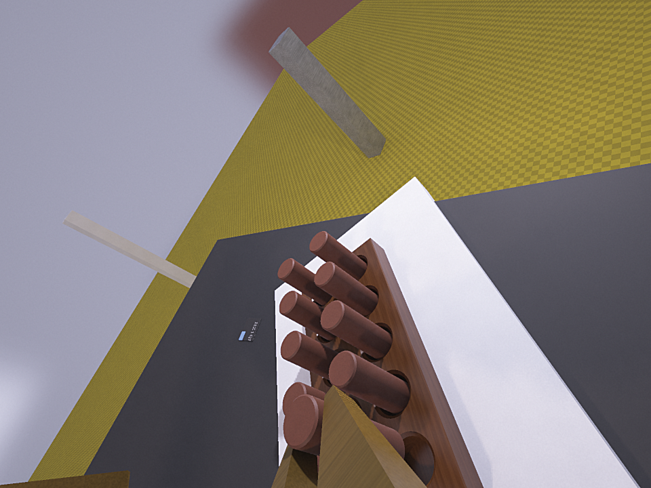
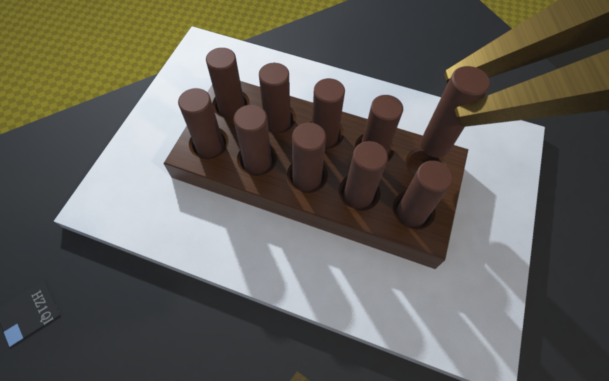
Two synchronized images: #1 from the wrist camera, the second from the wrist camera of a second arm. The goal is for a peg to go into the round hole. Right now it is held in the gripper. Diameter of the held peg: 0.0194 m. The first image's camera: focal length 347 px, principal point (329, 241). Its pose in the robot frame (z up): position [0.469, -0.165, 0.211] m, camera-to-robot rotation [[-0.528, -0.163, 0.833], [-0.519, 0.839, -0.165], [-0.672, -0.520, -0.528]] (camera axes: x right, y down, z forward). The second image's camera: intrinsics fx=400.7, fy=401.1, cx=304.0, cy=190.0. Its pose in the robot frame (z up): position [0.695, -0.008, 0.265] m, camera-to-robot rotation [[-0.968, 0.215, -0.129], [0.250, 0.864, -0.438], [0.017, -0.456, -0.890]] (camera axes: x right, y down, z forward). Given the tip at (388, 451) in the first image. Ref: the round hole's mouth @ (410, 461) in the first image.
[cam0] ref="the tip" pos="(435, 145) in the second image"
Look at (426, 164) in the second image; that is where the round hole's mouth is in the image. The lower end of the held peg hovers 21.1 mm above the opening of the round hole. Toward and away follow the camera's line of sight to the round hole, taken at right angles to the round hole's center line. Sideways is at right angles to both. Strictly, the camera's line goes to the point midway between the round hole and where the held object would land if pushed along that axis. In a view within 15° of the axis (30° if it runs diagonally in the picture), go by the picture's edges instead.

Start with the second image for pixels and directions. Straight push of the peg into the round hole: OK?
Yes. It's lined up and straight, so slide it straight in.
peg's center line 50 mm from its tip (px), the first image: (316, 425)
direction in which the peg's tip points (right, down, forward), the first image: [0.67, 0.52, 0.53]
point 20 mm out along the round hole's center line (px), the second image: (435, 147)
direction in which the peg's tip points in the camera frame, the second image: [-0.02, 0.46, 0.89]
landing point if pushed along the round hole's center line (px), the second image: (425, 162)
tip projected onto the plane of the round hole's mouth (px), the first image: (412, 459)
